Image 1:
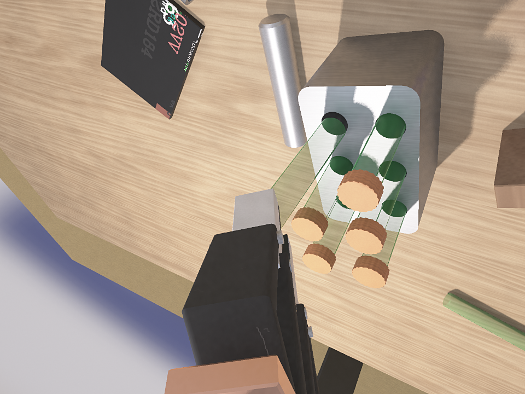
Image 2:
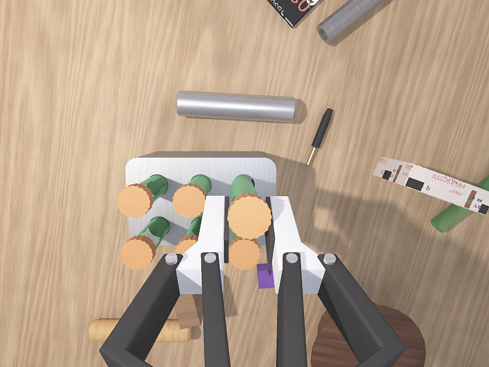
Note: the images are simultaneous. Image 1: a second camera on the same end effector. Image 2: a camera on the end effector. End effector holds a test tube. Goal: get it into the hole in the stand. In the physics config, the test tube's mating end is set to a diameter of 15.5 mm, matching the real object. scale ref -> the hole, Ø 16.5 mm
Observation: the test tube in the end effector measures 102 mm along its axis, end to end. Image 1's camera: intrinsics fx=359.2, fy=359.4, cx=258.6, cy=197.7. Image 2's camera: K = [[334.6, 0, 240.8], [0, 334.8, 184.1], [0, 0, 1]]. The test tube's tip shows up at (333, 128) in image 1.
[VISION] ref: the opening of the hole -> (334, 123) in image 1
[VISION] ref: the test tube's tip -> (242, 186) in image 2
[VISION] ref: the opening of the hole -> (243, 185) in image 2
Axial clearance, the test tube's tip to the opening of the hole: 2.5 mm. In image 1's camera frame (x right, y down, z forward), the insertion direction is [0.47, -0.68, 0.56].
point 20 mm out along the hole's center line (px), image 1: (321, 144)
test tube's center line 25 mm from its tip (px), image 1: (315, 152)
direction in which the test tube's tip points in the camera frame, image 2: [-0.03, -0.13, 0.99]

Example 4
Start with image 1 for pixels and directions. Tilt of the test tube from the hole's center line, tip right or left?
right

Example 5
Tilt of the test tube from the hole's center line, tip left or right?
right
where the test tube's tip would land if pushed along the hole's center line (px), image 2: (242, 185)

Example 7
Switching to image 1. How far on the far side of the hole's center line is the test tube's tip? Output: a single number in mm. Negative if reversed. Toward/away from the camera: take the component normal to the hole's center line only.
1
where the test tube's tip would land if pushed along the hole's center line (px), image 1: (335, 125)
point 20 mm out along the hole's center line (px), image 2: (244, 190)
